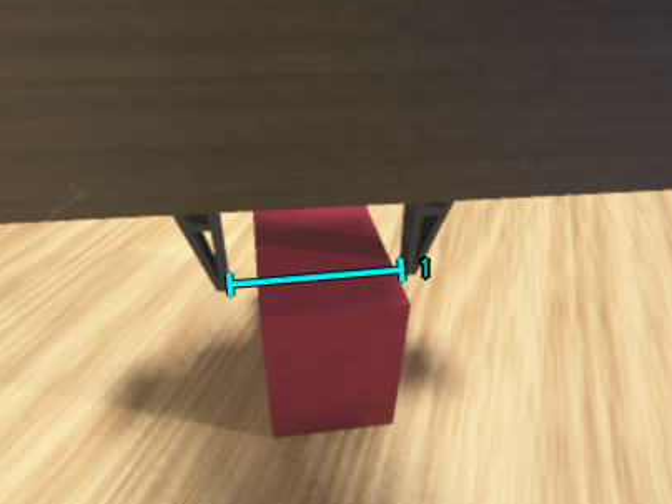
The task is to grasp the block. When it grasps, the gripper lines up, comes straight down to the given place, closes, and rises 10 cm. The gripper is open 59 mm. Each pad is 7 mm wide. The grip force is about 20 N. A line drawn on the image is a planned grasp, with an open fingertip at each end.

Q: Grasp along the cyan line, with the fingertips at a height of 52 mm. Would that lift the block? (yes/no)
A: yes
